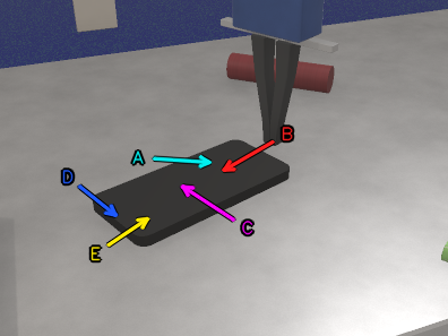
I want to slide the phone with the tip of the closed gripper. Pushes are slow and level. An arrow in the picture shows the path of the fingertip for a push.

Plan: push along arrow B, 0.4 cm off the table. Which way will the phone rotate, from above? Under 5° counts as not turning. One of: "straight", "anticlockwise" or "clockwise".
straight
